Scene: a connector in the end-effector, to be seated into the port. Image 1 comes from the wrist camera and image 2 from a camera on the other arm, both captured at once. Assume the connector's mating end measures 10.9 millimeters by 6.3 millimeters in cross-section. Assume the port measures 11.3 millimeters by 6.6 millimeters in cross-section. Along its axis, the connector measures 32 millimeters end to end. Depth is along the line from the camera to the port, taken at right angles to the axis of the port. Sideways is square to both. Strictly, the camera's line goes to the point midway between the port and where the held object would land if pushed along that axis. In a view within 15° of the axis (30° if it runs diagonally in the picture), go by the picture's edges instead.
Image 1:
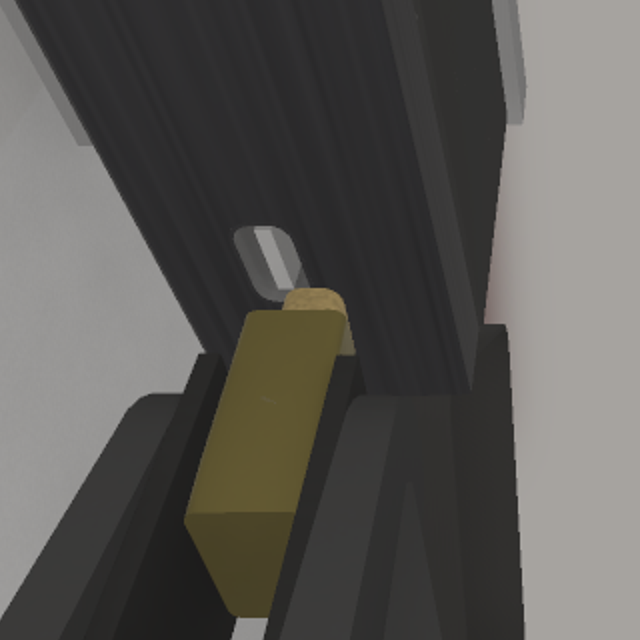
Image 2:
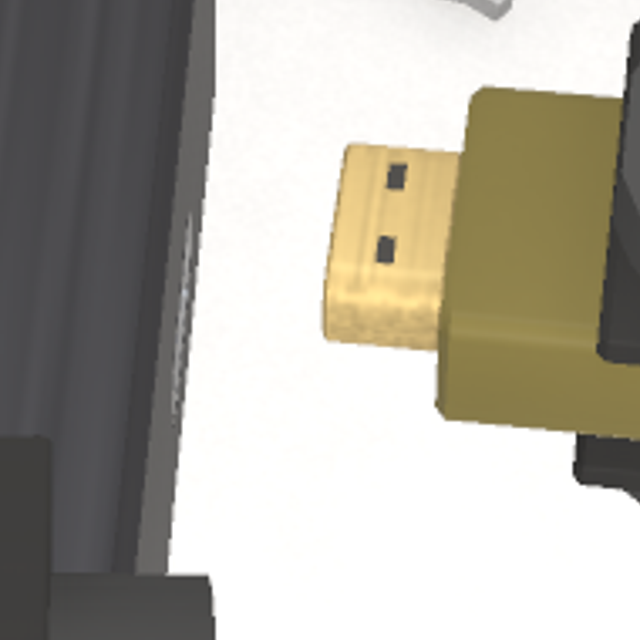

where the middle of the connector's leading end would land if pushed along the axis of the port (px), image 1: [334, 274]
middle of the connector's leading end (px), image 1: [321, 325]
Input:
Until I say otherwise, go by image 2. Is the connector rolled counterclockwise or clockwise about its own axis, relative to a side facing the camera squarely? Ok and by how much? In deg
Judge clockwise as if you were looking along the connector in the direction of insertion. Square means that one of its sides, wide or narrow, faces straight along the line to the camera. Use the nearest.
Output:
clockwise, 34°
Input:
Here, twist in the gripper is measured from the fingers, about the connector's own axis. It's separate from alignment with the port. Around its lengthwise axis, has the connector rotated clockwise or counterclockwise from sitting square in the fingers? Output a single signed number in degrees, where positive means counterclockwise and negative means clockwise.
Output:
0
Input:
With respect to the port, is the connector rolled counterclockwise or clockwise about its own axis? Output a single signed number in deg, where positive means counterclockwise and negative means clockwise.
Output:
-4
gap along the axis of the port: 8.3 mm
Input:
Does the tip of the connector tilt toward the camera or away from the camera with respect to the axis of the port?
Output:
away
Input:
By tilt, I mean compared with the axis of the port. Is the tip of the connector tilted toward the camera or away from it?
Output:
away
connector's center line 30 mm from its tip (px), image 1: [268, 551]
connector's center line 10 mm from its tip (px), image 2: [517, 258]
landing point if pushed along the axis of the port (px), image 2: [183, 230]
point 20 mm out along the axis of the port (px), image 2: [534, 343]
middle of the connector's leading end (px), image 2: [334, 241]
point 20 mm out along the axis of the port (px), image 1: [228, 397]
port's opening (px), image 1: [272, 265]
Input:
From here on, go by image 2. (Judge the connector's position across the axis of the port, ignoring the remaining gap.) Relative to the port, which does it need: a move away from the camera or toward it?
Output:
away
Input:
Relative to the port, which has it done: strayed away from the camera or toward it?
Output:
toward
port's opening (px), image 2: [181, 318]
